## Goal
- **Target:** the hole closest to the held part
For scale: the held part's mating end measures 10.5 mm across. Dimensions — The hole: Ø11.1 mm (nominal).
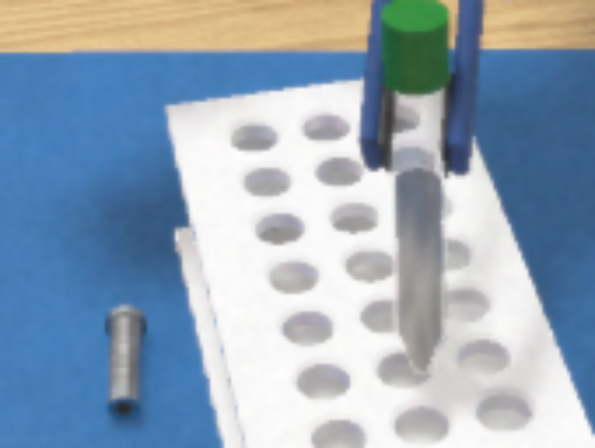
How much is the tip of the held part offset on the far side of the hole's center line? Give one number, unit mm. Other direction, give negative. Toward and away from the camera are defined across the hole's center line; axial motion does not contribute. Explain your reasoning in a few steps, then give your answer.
Tip at [421, 370], hole at [403, 366]
Gap along the axis ≈ 1.2 mm
Pushed straight in, it lands at [421, 374]
Its miss has a component of 8.8 px to the near side
Scale that way ≈ 3.38 px/mm
Offset = 8.8 / 3.38 = 2.6 mm
Answer: -2.6

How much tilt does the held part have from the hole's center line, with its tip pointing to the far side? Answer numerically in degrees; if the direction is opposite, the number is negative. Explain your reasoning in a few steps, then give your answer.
Tip at [421, 370]
50 mm back along its center line: [417, 166]
If it were straight, that would be at [420, 176]
The difference has a component of 9.8 px to the far side
At about 3.25 px/mm, that's 9.8 / 3.25 = 3.0 mm
Its back end leans asin(3.0 / 50) = 3° that way, so its tip points to the near side
Answer: -3

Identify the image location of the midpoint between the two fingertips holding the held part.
[414, 161]

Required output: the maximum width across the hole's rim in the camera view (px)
55

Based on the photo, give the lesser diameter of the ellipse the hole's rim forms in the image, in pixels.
37

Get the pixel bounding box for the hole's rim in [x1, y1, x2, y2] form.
[376, 347, 430, 384]

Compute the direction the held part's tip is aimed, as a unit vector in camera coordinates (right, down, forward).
[0.03, 0.85, 0.53]

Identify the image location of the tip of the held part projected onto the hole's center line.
[403, 361]
